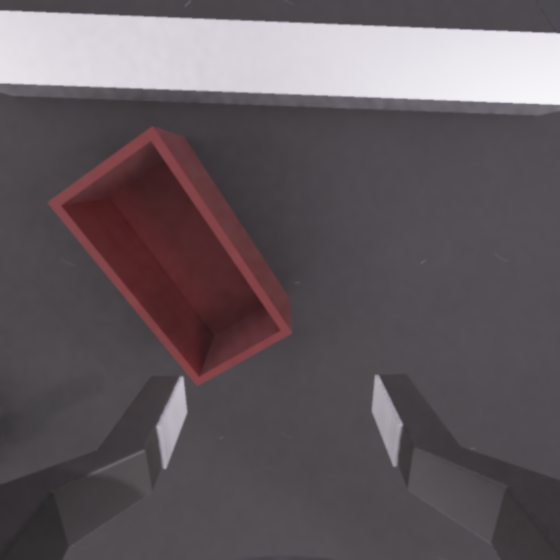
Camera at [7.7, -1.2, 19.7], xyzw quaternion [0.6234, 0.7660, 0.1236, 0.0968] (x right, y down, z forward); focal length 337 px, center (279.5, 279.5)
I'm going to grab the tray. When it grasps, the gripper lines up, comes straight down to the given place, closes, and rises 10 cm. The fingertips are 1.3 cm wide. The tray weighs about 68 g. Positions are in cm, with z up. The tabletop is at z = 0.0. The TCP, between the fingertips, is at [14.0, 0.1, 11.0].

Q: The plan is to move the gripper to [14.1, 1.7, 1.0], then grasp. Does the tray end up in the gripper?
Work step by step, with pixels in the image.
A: Open fingertips: [255, 292] and [352, 291]
Their height above the table: 1.0 cm
Way in: clear.
The fingers overlap it by 3.8 cm from their tips.
Width at the pads: 1.1 cm
Once gripped, the pads press on it about 20° from head-on.
Weight: about 68 g
Center of mass: [192, 256], 5.2 cm horizontally from the middle of where it's gripped
The pads can hold that.
Answer: Yes.
